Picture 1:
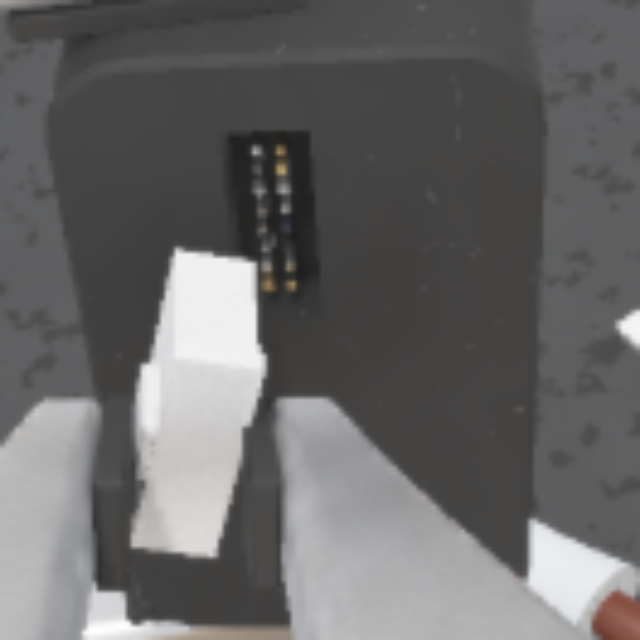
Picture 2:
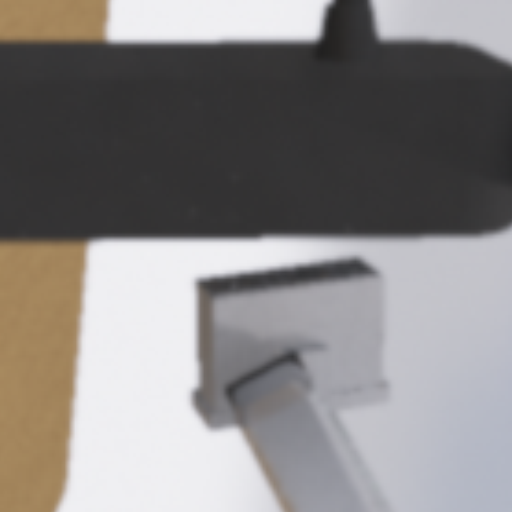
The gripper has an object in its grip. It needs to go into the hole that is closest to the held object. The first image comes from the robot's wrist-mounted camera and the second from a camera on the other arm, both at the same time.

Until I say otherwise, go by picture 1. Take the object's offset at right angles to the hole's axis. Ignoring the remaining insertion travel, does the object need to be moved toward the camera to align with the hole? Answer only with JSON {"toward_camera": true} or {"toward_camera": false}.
{"toward_camera": true}
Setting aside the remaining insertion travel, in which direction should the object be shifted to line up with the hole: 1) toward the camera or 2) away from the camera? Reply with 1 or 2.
1
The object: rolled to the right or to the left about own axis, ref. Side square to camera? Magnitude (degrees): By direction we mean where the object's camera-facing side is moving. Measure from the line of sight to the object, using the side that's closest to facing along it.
Right, 11.1°
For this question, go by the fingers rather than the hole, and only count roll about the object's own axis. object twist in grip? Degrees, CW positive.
+10.8°
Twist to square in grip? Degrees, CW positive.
-10.8°
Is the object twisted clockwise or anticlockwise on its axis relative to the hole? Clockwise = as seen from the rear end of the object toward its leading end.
Clockwise
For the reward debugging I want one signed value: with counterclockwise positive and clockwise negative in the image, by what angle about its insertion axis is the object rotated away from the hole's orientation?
-16.4°
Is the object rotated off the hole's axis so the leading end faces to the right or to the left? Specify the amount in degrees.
Left, 4.4°
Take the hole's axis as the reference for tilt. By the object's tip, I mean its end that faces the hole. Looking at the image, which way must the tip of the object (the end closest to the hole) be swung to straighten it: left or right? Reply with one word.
right
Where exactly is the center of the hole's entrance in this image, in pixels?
[273, 231]
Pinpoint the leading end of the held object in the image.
[193, 343]
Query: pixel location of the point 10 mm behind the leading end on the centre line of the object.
[194, 421]
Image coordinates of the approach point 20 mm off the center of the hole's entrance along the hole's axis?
[264, 389]
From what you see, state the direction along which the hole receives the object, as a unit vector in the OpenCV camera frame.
[0.03, -0.72, 0.69]
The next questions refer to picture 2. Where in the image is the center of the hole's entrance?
[346, 202]
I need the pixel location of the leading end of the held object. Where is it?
[289, 274]
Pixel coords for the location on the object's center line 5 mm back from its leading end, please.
[289, 318]
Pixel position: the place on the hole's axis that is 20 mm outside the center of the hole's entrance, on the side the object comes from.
[344, 375]
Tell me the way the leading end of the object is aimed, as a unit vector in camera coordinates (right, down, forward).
[-0.01, -0.97, -0.26]
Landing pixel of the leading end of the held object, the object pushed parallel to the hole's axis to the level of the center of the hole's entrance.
[289, 217]
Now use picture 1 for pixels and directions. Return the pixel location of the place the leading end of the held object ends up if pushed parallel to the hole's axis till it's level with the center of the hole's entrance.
[197, 297]
